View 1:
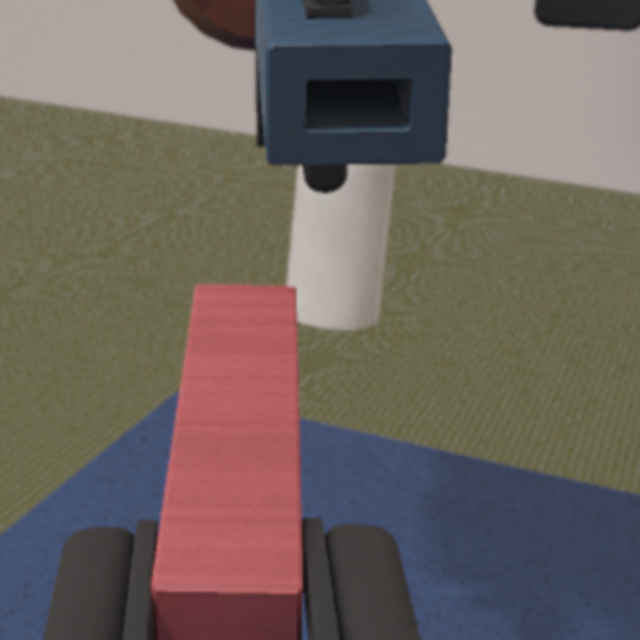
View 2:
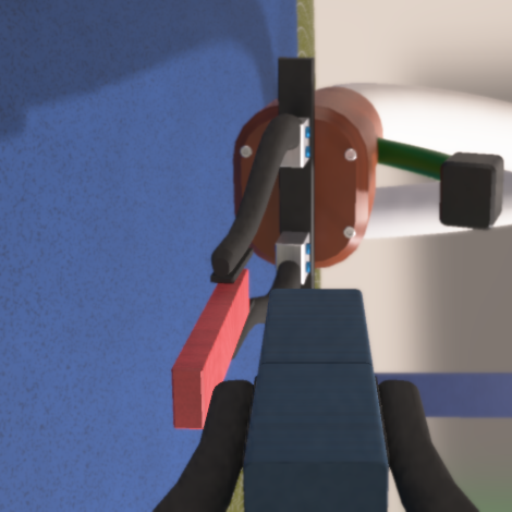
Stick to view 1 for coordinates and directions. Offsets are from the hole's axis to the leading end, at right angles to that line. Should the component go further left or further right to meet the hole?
right

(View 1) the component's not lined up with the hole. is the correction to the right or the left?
to the right

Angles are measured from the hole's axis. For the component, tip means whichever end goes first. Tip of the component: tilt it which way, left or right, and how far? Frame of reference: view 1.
2° to the left

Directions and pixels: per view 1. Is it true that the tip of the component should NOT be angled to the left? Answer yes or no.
no

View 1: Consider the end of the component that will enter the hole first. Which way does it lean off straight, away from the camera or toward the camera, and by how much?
Away from the camera, 3°

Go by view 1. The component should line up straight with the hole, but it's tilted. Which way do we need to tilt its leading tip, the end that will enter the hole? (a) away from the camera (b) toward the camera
b

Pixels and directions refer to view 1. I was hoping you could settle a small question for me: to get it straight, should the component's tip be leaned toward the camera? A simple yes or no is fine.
Yes

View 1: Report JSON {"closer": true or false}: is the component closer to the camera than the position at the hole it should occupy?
{"closer": false}
